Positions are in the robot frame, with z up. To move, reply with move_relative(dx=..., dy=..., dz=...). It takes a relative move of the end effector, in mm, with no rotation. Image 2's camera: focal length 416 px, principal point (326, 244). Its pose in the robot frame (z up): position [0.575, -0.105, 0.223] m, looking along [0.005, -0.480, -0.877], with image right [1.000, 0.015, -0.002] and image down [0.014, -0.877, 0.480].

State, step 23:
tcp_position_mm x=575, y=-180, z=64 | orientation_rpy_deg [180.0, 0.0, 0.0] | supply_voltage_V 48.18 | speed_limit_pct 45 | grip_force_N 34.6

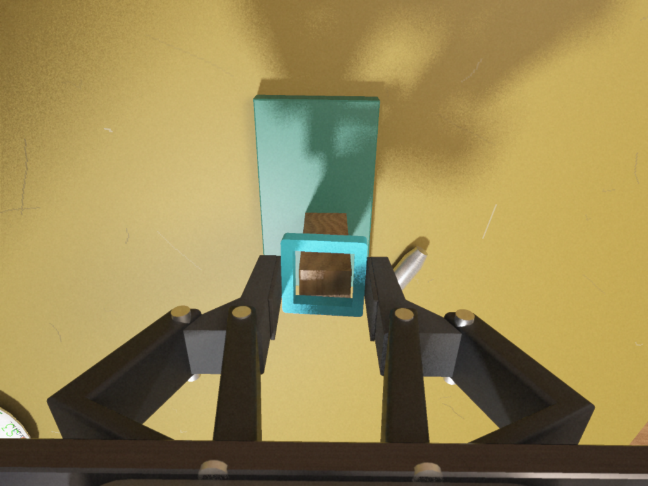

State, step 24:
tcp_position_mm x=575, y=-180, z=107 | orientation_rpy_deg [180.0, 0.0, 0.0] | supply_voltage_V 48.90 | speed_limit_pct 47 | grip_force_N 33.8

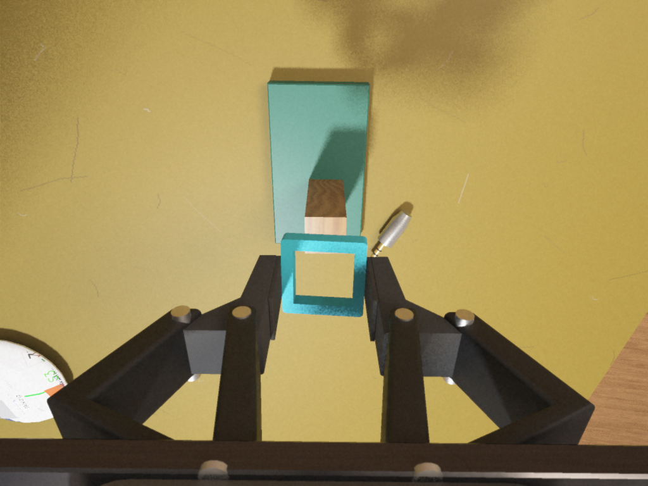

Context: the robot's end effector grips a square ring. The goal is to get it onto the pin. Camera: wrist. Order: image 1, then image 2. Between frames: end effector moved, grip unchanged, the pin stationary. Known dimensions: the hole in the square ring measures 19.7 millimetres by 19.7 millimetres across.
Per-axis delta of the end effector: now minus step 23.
x=0, y=0, z=43

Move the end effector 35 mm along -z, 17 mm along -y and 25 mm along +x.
move_relative(dx=25, dy=-17, dz=-35)

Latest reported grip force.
33.8 N
